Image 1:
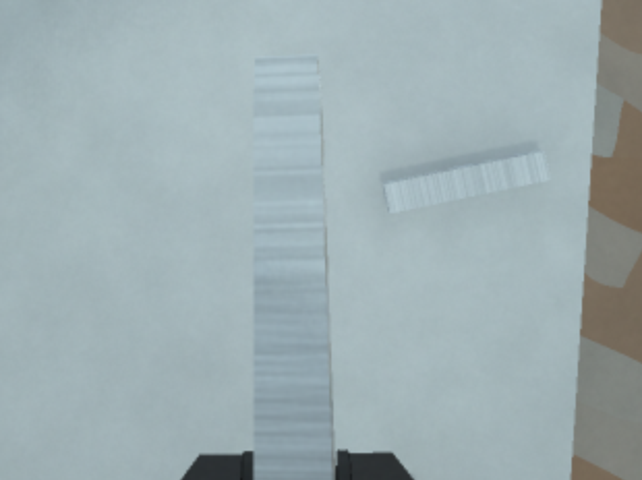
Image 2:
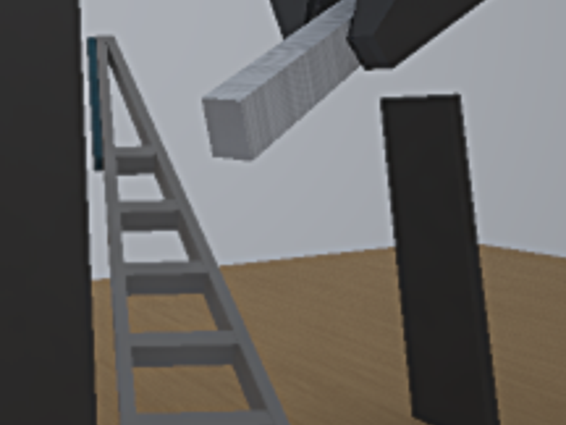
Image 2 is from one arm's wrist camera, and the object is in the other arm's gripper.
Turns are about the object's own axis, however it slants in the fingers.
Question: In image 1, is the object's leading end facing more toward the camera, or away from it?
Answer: Away

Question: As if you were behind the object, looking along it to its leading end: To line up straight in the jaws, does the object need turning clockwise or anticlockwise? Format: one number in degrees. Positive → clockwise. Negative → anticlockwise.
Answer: 3.9

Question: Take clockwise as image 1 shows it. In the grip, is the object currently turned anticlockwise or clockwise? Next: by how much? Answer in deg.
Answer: Anticlockwise, 3.9 degrees
